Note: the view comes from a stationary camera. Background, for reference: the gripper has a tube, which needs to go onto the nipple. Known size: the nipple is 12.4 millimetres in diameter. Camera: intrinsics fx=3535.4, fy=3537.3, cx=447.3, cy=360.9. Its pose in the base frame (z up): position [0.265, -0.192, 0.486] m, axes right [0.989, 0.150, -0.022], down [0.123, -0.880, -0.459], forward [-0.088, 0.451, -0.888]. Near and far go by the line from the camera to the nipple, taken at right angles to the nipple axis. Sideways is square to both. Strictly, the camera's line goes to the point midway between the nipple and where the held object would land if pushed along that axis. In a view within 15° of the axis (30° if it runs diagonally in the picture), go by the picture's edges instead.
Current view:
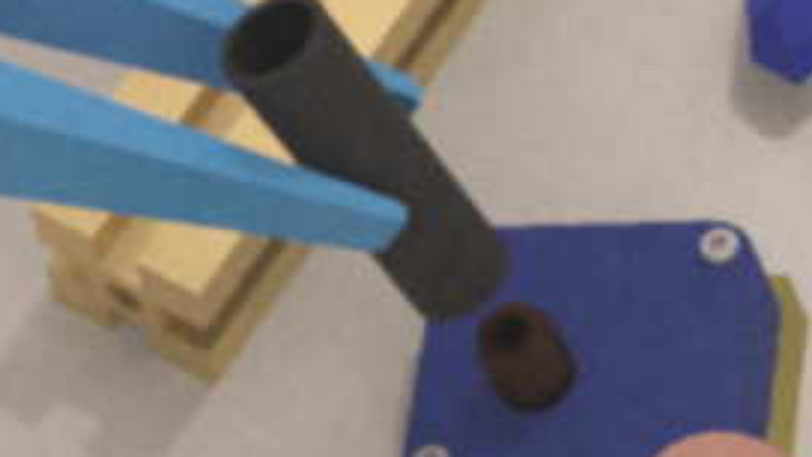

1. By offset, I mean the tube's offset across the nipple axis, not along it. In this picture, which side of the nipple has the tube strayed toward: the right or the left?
It has strayed toward the left.
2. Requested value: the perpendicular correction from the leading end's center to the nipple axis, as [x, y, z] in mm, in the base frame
[3.8, -2.2, 1.1]
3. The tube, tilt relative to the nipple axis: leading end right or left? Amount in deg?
right, 5.2 deg
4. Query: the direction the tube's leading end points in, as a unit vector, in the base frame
[0.46, -0.11, -0.88]
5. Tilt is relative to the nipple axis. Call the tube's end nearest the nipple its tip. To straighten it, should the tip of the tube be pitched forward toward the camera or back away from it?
The tip should be pitched back away from the camera.
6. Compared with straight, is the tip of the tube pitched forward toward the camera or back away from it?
The tip is pitched forward toward the camera.
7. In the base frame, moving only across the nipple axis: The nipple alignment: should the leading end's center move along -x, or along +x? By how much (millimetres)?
+x, 3.8 mm
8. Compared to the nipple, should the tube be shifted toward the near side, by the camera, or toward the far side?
Toward the near side, 4.0 mm.
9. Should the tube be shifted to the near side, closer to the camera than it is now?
Yes
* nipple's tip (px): (509, 331)
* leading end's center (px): (460, 277)
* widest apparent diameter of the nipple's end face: 67 px
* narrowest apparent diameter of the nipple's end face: 55 px
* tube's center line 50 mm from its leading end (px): (288, 58)
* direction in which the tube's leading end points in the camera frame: [0.46, 0.56, 0.69]
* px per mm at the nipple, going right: 6.9
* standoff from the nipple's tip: 12.0 mm
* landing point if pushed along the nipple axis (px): (485, 318)
